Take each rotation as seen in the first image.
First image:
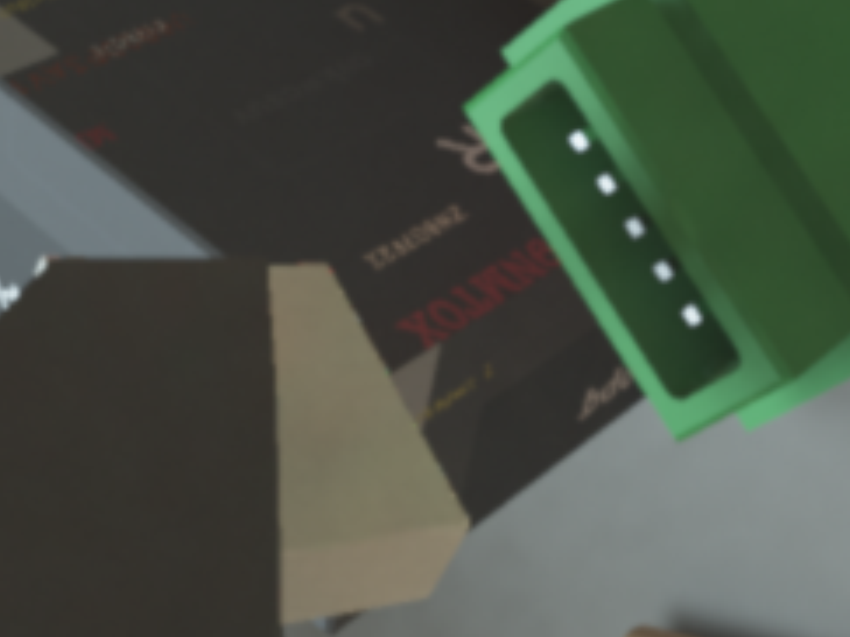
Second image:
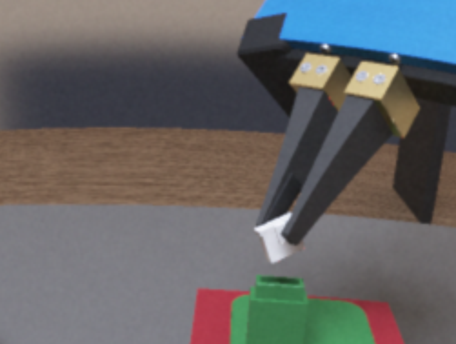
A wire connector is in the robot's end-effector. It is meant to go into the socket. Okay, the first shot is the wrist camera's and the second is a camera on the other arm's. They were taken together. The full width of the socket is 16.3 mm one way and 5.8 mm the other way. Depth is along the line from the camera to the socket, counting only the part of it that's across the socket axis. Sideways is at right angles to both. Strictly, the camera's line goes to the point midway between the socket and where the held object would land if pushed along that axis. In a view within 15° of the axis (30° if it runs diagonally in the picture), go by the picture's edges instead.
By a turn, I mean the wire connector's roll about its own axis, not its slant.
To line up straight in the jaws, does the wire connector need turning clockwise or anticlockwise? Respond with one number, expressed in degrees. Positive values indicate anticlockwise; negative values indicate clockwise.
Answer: 21.9
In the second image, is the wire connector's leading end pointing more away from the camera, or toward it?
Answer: Away
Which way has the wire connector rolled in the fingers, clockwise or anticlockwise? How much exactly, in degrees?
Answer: Clockwise, 21.9°
